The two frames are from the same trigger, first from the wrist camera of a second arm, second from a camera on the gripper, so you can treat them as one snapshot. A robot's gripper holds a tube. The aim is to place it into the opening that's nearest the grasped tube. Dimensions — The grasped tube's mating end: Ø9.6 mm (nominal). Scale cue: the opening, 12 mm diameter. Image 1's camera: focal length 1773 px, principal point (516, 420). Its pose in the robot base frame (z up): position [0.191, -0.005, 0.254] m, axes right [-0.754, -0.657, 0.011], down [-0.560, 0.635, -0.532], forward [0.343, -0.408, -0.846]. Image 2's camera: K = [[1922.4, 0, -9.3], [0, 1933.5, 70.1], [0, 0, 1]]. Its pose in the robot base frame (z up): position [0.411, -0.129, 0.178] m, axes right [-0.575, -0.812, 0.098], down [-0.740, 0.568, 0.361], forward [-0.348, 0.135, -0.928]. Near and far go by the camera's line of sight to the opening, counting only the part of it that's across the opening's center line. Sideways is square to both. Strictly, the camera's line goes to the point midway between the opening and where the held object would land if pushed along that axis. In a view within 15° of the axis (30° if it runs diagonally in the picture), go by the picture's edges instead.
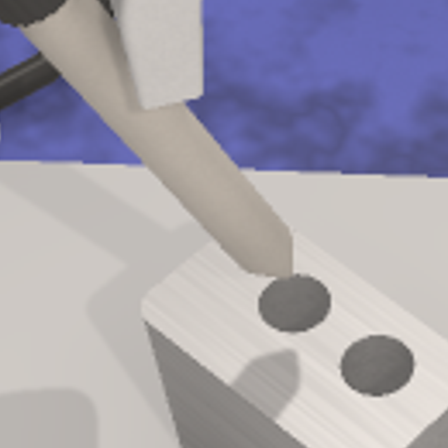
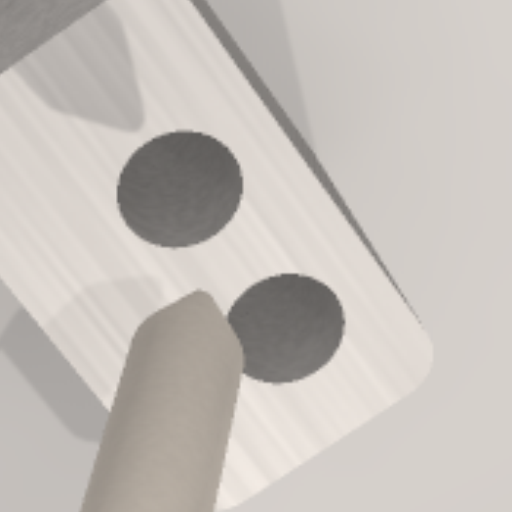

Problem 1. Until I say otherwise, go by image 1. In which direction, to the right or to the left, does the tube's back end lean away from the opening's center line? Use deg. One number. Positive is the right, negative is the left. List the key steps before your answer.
Tip at (286, 272)
50 mm back along its center line: (134, 100)
If it were straight, that would be at (248, 47)
The difference has a component of 121.6 px to the left
At about 7.62 px/mm, that's 121.6 / 7.62 = 16.0 mm
Its back end leans asin(16.0 / 50) = 19° that way, so its tip points to the right
So: -19
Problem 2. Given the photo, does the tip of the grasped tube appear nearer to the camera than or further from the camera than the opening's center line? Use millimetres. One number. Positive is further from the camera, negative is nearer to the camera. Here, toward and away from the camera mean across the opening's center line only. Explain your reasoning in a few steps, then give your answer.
Image 1: tip at (286, 272), opening at (294, 303)
Image 2: tip at (200, 302), opening at (180, 190)
Let g be the gap along the axis, d the offset away from image 1's camera, and s the offset to the right in image 1
s ≈ -0.6 mm
In image 1 it looks 5.0 mm out along the axis: 0.59 g + 0.8 d = 5.0
In image 2 it looks 9.6 mm out along the axis: 0.46 g - 0.8 d + 0.39 s = 9.6
Solving: g = 14.1 mm, d = -4.2 mm
So: -4.2
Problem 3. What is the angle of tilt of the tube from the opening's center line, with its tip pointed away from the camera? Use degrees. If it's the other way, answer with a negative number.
5
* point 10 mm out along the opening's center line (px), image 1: (288, 266)
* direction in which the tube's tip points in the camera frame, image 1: [0.29, 0.38, 0.88]
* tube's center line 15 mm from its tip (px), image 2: (176, 398)
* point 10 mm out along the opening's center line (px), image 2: (201, 237)
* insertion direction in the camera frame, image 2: [-0.10, -0.36, 0.93]
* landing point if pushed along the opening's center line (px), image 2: (170, 231)
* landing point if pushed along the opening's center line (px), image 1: (294, 324)
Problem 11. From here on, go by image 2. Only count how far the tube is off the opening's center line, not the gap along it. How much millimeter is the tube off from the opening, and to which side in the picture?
2.3 mm to the left
